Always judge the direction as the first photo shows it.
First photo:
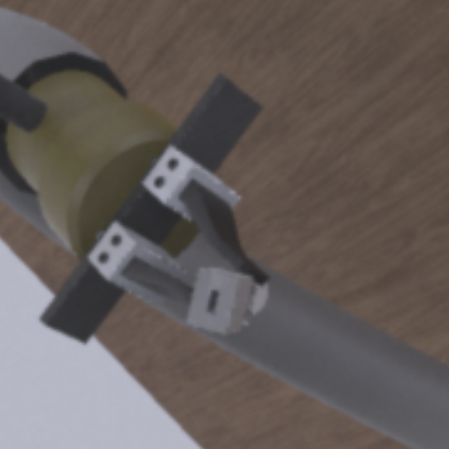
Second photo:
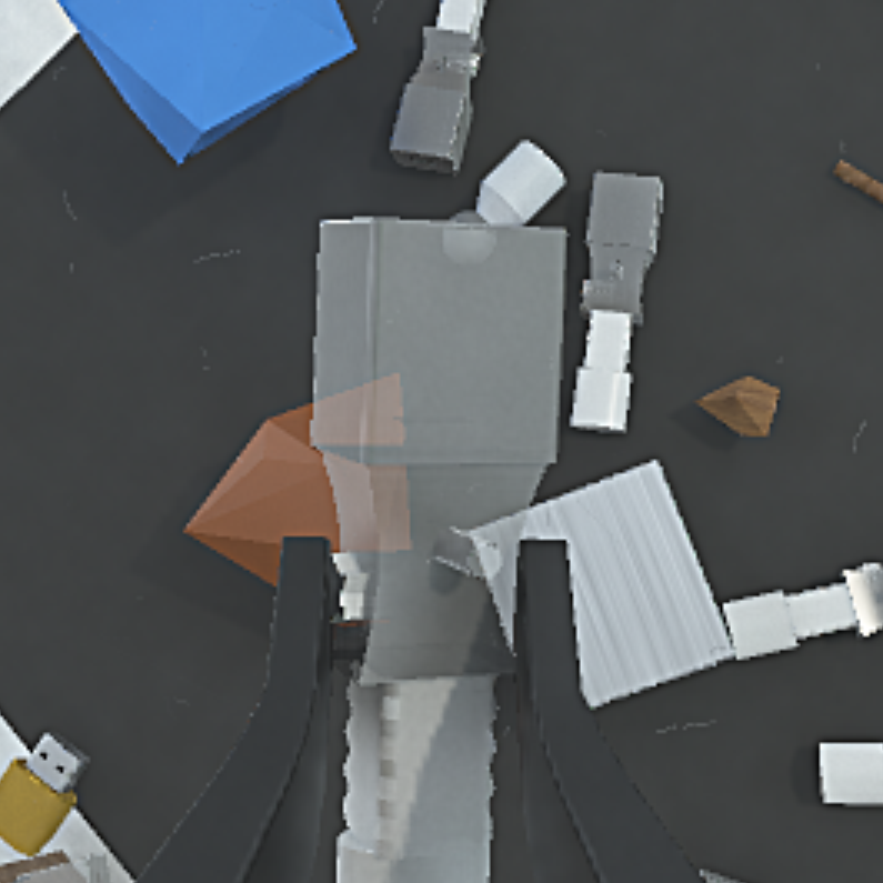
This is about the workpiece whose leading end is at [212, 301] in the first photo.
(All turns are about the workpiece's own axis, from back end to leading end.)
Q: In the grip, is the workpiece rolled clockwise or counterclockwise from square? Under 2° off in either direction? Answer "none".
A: Counterclockwise

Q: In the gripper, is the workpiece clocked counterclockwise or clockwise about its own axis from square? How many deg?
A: Counterclockwise, 24°

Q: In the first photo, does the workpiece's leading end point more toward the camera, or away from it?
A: Toward
